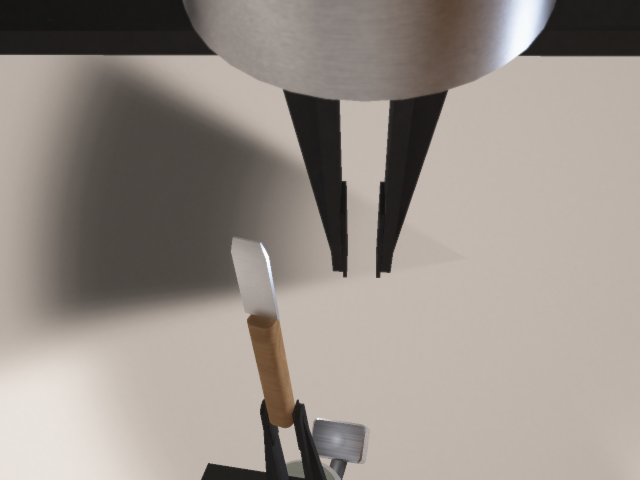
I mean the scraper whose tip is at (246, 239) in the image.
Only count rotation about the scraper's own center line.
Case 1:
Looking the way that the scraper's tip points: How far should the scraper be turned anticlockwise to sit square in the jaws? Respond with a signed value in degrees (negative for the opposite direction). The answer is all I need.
-10.9
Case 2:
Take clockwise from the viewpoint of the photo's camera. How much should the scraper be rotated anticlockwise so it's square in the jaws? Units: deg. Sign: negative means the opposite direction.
10.9
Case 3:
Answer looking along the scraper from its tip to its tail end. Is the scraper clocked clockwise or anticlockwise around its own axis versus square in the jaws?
Clockwise
